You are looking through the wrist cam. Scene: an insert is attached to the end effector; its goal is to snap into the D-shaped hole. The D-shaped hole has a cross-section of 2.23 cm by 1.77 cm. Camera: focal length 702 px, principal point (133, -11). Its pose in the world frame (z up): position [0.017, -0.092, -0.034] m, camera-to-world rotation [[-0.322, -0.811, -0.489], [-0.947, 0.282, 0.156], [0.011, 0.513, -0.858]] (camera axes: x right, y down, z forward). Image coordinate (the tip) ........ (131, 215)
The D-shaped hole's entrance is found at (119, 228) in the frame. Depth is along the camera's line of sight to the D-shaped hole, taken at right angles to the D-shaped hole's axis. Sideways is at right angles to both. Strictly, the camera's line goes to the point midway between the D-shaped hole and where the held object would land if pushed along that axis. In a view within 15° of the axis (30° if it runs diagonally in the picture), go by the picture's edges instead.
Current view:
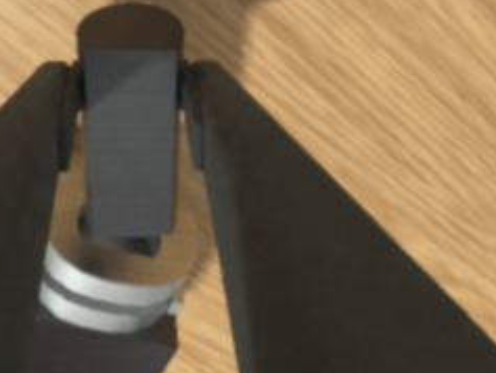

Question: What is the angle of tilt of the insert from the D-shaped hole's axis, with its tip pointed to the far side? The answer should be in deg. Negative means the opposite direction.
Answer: 8

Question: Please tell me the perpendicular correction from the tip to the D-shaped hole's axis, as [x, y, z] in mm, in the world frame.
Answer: [-0.2, -0.3, -3.9]

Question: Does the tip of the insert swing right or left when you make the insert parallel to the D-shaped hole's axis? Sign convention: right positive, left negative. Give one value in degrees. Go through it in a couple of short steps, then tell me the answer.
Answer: Tip at (131, 215)
50 mm back along its center line: (130, 45)
If it were straight, that would be at (212, 54)
The difference has a component of 76.7 px left
At about 4.94 px/mm, that's 76.7 / 4.94 = 15.5 mm
Its tail end leans asin(15.5 / 50) = 18° that way, so its tip points right
Answer: -18

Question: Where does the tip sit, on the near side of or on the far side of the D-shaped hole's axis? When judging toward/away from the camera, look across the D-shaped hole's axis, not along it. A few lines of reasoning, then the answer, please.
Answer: Tip at (131, 215), D-shaped hole at (119, 228)
Gap along the axis ≈ 9.9 mm
Pushed straight in, it lands at (118, 241)
Its miss has a component of 11.7 px to the near side
Scale that way ≈ 3.08 px/mm
Offset = 11.7 / 3.08 = 3.8 mm
Answer: near side

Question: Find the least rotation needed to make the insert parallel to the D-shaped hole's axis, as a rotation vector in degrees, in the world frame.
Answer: [1, 1, -20]
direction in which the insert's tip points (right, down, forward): [0.00, 0.85, 0.53]
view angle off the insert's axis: 41 deg
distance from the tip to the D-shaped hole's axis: 4.0 mm
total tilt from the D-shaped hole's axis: 20 deg
